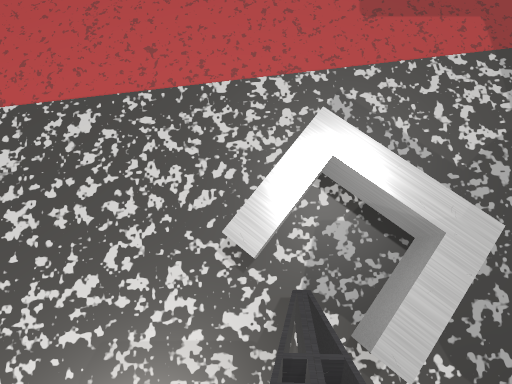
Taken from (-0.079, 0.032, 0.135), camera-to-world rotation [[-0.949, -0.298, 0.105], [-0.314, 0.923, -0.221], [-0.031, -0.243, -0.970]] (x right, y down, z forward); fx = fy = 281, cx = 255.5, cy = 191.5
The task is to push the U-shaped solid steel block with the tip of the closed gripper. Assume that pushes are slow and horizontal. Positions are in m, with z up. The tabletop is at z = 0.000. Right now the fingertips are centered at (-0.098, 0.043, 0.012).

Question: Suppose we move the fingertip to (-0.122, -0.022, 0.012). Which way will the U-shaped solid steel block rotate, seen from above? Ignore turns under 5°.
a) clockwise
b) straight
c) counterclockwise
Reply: b

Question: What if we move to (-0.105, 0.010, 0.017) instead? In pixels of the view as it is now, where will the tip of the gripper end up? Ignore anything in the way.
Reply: (341, 230)

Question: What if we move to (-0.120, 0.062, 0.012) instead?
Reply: (342, 372)
